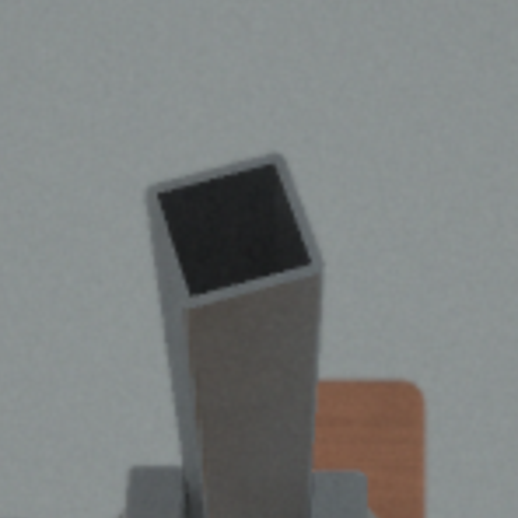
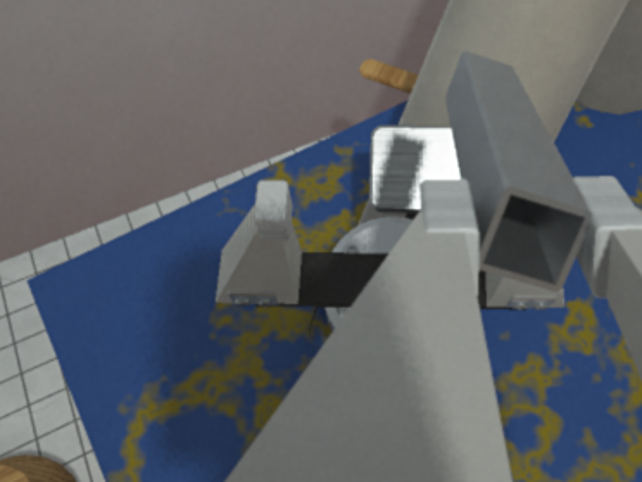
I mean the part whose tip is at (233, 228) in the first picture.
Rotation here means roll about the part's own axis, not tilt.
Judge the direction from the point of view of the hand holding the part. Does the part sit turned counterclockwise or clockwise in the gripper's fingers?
clockwise

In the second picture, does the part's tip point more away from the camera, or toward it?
away
